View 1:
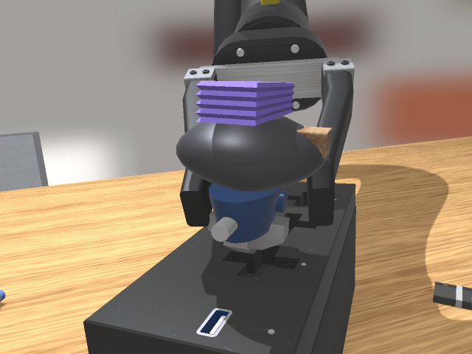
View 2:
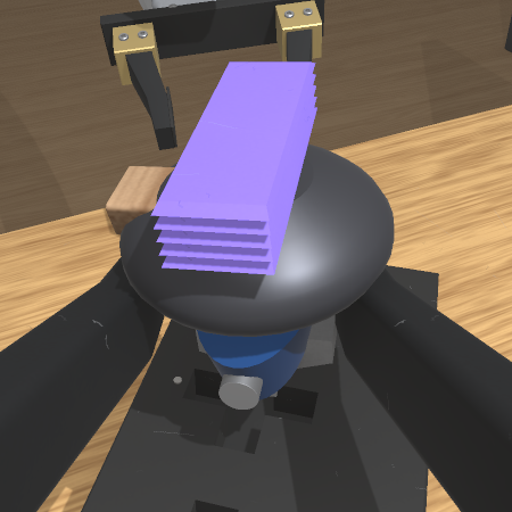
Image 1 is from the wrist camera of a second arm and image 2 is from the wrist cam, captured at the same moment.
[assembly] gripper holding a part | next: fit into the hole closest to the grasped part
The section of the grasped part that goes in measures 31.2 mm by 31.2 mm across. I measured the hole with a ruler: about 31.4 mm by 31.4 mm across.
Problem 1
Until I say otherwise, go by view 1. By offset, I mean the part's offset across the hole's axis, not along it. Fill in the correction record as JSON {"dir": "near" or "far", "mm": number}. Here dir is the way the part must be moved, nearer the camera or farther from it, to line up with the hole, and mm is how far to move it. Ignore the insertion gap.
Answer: {"dir": "far", "mm": 3.2}
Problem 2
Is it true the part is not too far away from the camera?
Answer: Yes
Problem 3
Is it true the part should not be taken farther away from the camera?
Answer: No
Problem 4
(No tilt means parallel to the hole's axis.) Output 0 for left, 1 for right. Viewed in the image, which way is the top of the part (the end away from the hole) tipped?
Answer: 1
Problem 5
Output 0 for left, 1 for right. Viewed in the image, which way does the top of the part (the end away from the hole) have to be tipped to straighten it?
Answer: 0
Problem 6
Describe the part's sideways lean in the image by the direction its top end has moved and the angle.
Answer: Right, 5°
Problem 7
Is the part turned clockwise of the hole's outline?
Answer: No.
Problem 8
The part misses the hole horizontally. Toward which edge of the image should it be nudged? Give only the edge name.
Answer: right
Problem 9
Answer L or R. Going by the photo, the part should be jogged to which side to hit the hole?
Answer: R
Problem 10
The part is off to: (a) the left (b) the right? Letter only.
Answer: a
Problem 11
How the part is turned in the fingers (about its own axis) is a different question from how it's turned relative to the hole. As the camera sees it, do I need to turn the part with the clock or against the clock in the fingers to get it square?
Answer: against
